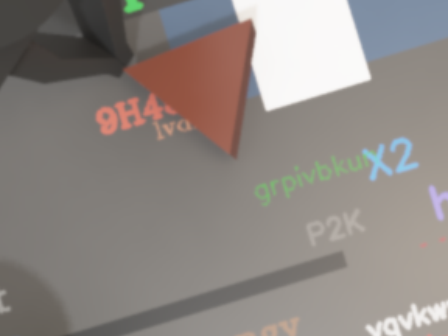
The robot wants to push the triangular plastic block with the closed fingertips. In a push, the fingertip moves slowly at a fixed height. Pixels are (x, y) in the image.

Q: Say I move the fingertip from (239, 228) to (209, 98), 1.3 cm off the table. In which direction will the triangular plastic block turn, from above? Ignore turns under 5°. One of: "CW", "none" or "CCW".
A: CCW
